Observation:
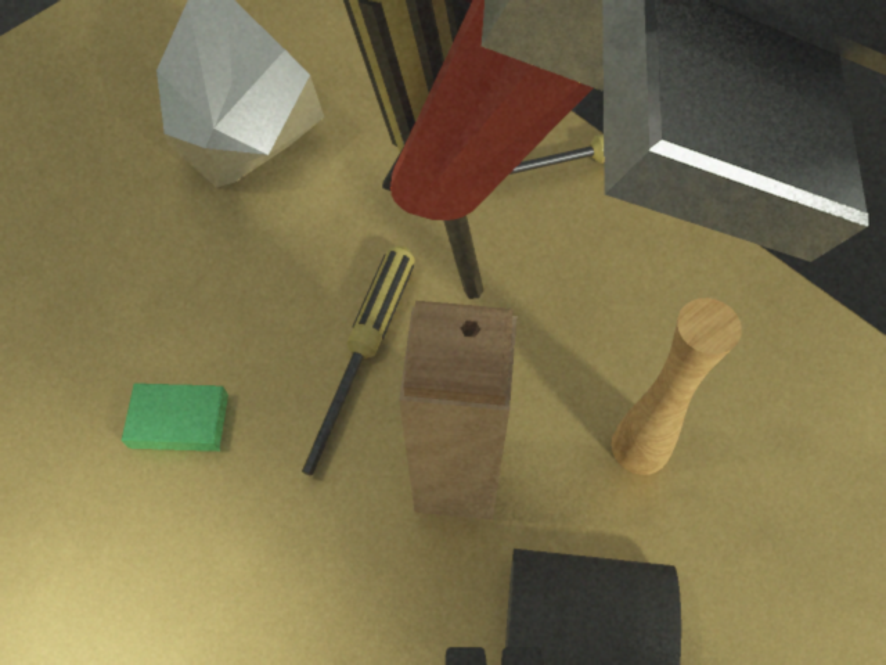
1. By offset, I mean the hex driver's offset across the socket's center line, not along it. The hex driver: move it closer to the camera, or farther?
Farther
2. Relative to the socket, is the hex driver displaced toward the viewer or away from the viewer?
Toward the viewer
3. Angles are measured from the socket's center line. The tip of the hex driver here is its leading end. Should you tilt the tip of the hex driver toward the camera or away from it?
toward
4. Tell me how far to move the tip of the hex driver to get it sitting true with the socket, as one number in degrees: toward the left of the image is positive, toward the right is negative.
7°
